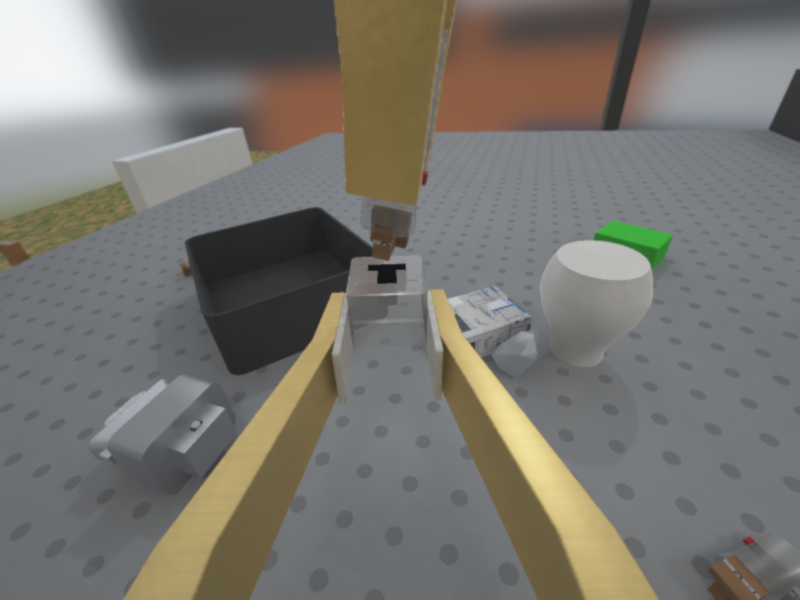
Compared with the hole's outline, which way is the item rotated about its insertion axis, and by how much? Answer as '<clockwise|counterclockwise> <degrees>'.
clockwise 15

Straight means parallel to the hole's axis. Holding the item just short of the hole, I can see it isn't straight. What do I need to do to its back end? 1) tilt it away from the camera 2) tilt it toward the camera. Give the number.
1

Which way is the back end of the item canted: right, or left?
It's canted right.

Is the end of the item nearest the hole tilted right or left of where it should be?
left

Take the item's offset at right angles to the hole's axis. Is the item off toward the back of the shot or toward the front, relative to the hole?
Toward the front
